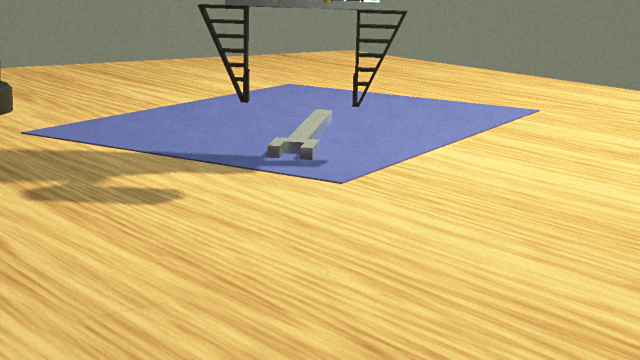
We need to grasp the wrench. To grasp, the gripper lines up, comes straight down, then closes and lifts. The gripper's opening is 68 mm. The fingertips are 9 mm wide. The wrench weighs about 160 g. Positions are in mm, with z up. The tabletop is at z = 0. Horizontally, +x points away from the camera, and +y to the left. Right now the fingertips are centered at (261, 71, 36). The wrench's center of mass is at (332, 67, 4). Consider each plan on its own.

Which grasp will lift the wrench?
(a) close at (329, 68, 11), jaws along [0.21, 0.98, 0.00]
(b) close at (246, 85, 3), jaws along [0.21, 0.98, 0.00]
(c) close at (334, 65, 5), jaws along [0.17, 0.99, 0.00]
(c)

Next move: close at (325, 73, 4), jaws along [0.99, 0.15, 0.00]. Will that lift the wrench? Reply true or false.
false

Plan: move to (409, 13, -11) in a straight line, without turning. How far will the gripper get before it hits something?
About 99 mm
